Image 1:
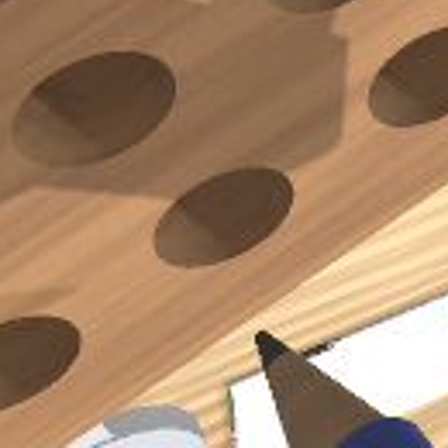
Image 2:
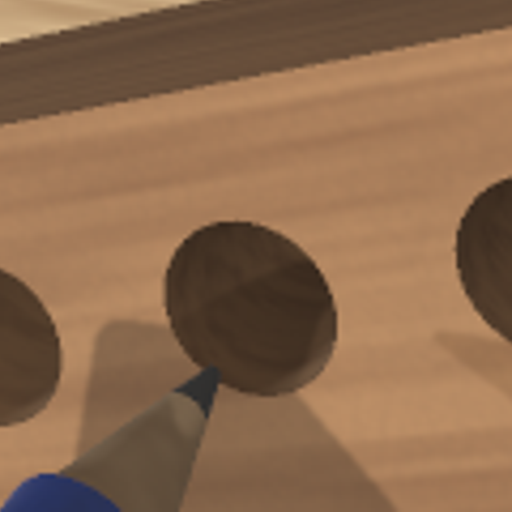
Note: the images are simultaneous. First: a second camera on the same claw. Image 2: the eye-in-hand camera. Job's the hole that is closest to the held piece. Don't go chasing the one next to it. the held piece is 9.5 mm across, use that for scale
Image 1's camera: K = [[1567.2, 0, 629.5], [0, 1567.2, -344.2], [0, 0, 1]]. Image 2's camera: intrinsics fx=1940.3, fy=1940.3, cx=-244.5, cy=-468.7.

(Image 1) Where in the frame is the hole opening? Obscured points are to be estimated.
(224, 218)
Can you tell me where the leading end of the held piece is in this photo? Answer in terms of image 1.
(260, 335)
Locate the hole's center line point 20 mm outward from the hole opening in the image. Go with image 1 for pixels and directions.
(309, 441)
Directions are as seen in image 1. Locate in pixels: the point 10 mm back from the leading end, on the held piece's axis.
(321, 420)
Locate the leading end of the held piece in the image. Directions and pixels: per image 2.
(213, 372)
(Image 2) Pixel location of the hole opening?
(248, 308)
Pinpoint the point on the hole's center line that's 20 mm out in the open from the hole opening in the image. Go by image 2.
(159, 440)
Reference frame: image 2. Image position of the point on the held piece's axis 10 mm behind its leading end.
(138, 477)
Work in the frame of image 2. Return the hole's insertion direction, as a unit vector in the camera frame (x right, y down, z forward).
[0.48, -0.02, 0.88]
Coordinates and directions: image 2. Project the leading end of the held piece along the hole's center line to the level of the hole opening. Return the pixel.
(257, 307)
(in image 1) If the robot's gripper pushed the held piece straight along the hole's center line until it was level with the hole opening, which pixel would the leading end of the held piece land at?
(218, 222)
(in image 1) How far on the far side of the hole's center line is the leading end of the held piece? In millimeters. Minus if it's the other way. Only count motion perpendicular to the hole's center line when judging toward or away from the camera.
0
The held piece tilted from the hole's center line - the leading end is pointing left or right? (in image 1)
left
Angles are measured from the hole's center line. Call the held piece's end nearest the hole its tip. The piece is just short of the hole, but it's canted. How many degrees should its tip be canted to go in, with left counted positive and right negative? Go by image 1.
-10°
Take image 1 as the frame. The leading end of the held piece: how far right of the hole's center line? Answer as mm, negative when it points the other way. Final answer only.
-1
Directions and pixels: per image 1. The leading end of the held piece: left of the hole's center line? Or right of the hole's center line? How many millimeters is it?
left, 1 mm
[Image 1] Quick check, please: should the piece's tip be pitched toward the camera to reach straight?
Yes
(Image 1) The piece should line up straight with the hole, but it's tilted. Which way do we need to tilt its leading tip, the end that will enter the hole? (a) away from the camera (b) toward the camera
b
